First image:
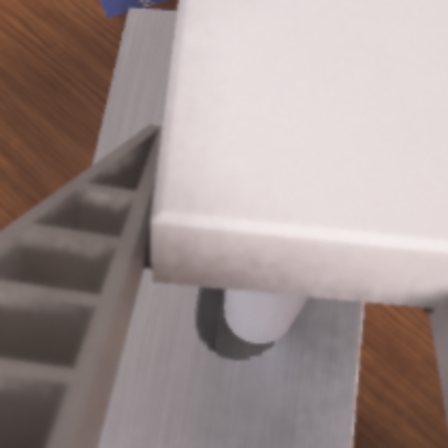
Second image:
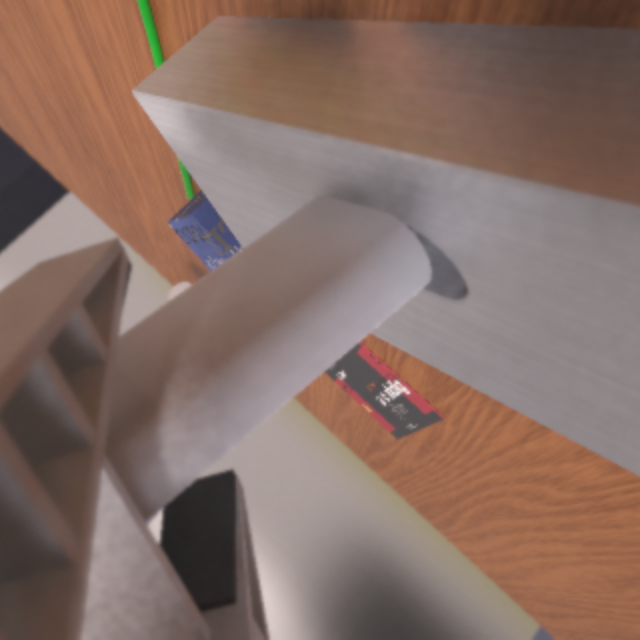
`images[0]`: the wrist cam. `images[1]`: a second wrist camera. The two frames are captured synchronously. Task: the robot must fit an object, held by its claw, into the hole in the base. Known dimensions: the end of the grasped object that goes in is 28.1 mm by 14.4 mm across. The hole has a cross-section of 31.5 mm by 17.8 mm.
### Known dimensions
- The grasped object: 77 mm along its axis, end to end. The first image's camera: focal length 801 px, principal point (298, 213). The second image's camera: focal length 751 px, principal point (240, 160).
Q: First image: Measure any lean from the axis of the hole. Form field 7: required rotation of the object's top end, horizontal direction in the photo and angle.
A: Left, 11°
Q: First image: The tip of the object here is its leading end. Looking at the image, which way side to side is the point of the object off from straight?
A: Left
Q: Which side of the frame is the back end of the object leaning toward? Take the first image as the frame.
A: Right
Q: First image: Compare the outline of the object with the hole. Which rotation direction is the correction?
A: Clockwise
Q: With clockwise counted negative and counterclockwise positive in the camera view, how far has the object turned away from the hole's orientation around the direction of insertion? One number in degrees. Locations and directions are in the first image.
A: +4°
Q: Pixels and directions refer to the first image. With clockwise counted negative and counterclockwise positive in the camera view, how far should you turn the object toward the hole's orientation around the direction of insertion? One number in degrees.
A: -4°
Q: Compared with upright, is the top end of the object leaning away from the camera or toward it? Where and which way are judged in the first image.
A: toward
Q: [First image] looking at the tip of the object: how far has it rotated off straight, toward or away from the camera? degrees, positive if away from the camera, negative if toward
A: +5°
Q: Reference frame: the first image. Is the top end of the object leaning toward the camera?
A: Yes
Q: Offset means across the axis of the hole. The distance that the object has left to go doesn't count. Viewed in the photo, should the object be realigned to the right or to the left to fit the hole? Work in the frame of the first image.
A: Left
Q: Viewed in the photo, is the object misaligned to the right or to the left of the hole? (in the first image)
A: Right
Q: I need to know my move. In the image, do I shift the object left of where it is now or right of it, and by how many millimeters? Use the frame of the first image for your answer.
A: Left of it, 3.8 mm
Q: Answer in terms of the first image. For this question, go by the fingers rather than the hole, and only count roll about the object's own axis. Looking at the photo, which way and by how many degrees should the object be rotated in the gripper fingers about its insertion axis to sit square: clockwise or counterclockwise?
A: clockwise, 4°
